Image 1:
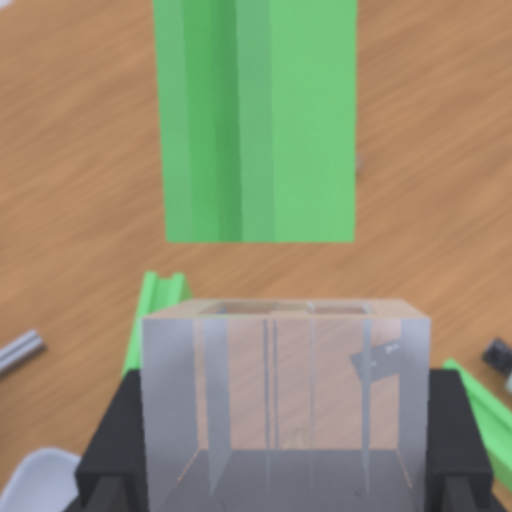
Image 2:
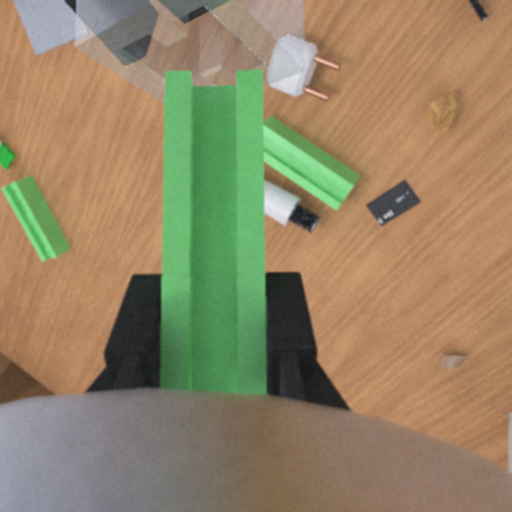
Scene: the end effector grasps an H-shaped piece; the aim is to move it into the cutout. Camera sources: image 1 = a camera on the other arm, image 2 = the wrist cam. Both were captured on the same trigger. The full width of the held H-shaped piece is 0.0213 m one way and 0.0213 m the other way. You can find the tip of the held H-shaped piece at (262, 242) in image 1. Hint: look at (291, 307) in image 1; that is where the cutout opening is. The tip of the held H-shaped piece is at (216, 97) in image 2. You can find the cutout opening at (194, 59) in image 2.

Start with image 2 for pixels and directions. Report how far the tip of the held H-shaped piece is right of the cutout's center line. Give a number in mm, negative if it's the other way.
5.2

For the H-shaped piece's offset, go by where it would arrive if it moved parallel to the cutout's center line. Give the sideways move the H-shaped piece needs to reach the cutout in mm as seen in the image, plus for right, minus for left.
-5.2 mm

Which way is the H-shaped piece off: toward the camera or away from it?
Toward the camera, 0.7 mm.

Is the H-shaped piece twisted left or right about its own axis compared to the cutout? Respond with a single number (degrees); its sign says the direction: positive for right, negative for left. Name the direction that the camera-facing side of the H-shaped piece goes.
34

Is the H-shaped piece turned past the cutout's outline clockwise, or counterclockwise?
clockwise

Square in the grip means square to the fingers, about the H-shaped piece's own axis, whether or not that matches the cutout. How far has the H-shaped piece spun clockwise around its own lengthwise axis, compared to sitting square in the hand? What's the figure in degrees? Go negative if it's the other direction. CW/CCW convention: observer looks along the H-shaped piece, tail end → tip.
0

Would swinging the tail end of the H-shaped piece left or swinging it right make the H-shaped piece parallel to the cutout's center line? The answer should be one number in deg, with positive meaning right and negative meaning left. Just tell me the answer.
0
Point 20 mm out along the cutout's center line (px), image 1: (289, 175)
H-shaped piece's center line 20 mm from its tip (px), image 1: (259, 107)
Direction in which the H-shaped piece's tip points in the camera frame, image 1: [0.00, 0.97, 0.26]
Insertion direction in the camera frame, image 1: [0.00, 0.97, 0.25]
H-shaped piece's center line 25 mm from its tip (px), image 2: (216, 198)
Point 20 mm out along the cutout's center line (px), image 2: (194, 138)
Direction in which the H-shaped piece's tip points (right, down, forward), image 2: [0.00, -0.99, 0.13]
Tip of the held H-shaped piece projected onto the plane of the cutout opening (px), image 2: (216, 58)
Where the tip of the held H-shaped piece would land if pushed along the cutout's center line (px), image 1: (264, 305)
